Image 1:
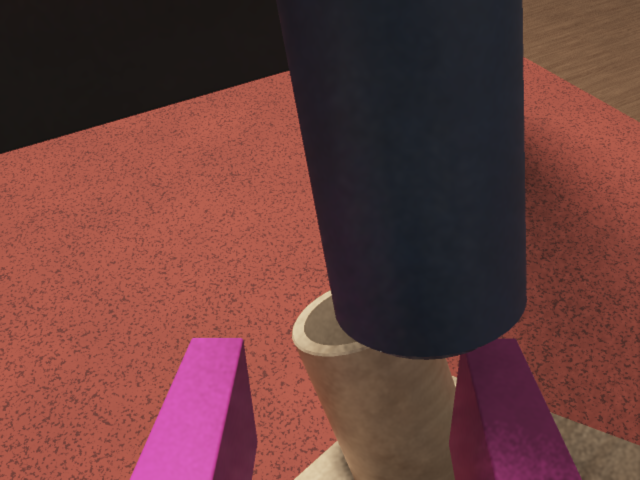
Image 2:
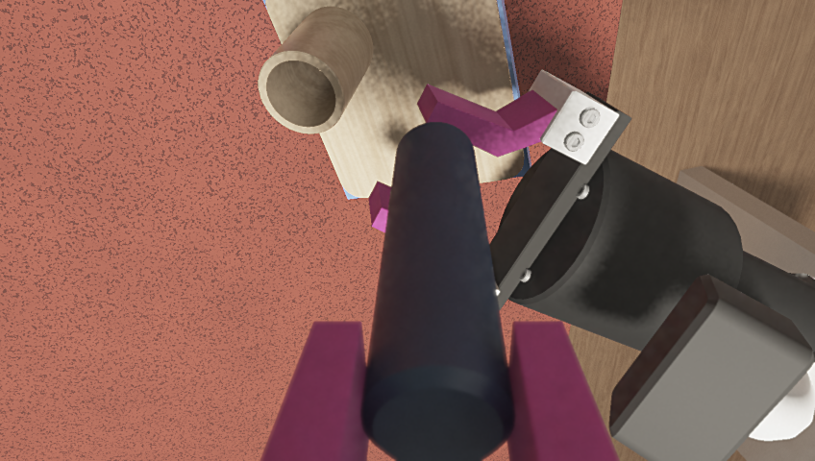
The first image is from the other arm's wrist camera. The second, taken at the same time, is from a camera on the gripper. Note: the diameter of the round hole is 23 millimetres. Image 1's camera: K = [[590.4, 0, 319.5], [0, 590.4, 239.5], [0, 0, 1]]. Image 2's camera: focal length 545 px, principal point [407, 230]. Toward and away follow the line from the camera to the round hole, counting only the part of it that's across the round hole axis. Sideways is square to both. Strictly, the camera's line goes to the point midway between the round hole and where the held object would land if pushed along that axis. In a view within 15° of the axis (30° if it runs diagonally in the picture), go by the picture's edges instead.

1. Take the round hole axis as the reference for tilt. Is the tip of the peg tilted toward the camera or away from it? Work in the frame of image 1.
away
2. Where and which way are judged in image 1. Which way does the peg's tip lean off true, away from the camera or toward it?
Away
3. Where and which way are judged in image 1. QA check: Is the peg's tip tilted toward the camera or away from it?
The tip is tilted 5° away from the camera.
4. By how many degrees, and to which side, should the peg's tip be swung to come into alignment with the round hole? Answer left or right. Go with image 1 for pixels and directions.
10 degrees, right
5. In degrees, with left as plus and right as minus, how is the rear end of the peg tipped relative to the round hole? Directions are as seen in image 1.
-10°
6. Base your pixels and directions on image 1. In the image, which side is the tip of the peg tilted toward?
Left
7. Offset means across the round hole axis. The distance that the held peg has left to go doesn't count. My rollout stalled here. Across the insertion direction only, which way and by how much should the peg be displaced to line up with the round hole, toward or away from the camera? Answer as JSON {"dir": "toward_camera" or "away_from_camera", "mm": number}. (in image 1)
{"dir": "away_from_camera", "mm": 45}
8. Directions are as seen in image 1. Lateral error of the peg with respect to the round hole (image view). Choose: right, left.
Right
